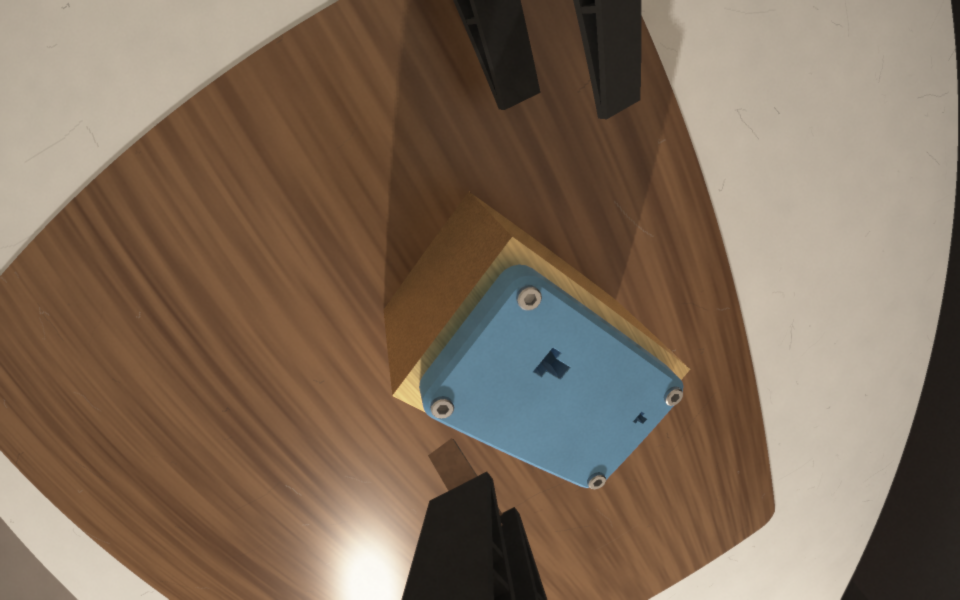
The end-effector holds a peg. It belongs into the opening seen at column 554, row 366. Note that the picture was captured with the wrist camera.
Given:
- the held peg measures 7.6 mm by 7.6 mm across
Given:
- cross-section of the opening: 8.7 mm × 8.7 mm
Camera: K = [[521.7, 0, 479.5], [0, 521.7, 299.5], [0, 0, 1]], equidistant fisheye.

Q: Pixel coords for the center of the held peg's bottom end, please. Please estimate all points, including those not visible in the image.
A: (446, 452)
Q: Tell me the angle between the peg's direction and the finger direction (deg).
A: 30°
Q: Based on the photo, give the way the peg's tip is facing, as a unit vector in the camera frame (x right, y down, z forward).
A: [-0.46, -0.50, 0.73]
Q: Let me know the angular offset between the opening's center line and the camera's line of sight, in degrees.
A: 37°
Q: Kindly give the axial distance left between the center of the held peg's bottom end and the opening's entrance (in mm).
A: 12.7 mm
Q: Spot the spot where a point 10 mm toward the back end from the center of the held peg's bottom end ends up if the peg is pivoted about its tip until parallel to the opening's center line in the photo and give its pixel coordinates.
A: (452, 478)
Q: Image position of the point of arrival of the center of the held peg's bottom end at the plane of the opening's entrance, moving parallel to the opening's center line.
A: (439, 423)
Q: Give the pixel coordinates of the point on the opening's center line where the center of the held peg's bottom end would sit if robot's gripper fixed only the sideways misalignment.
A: (570, 391)
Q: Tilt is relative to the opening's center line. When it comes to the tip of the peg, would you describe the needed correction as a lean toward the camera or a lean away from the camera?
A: Away
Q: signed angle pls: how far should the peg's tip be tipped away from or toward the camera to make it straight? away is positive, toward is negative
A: +15°
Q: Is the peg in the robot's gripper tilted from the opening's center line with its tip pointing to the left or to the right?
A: left
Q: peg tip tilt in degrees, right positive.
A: -11
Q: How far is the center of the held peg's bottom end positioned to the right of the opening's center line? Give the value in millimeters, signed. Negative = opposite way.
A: -35.4
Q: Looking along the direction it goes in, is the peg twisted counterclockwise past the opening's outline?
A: No.
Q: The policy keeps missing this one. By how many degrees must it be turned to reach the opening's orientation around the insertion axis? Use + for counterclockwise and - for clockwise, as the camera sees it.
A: 22°
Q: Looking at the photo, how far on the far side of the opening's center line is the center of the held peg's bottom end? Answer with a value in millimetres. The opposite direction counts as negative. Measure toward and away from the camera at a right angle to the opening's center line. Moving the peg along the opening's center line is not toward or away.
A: 2.6
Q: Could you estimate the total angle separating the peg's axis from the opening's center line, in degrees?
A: 19°
